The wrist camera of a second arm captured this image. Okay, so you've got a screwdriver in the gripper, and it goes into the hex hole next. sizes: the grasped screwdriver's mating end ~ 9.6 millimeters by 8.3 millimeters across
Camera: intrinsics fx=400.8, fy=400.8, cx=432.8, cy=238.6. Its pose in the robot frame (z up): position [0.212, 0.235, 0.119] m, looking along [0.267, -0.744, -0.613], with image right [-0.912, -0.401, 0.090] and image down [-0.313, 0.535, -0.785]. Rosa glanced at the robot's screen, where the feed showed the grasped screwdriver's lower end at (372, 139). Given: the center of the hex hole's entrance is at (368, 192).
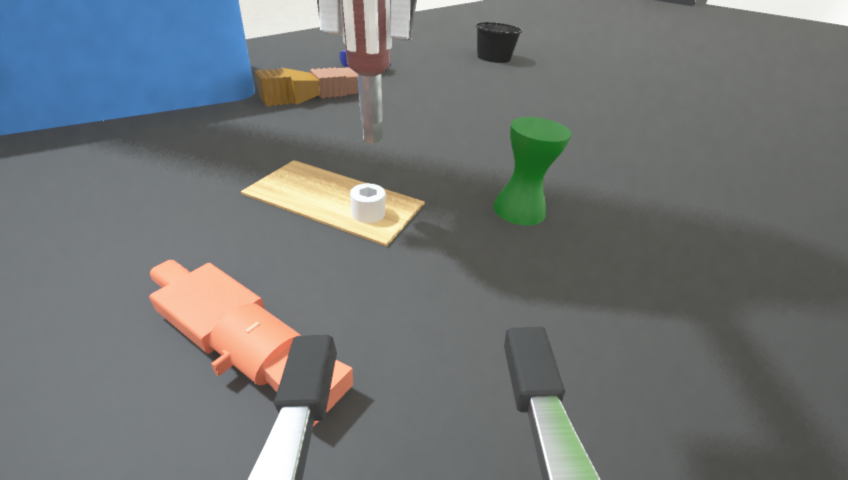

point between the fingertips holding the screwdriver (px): (367, 36)
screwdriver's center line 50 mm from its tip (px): (366, 19)
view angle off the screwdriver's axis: 59.1 degrees
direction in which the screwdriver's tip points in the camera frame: [-0.06, 0.71, 0.70]
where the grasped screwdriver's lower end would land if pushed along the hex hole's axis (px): (372, 187)

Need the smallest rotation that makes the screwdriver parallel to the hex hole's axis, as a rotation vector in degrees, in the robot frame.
[7, 1, 0]

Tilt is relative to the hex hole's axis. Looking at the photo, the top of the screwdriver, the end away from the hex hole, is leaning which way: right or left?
left

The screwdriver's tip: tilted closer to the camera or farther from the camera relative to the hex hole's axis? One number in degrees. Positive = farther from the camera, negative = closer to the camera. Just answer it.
6.5

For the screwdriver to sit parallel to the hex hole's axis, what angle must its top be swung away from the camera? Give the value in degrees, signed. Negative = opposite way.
6.5

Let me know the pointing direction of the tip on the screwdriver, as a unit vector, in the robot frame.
[0.02, -0.12, -0.99]

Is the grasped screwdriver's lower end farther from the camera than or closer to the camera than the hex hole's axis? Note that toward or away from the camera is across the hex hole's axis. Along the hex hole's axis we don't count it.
farther

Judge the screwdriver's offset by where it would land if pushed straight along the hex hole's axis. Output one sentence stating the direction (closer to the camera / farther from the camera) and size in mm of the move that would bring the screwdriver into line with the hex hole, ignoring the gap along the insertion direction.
Move it 4.7 mm closer to the camera.

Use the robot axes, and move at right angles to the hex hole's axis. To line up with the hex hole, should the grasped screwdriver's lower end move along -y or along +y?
+y

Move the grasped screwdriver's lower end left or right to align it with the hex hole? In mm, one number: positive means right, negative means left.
-2.4

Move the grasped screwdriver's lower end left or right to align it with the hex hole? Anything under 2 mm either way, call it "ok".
left
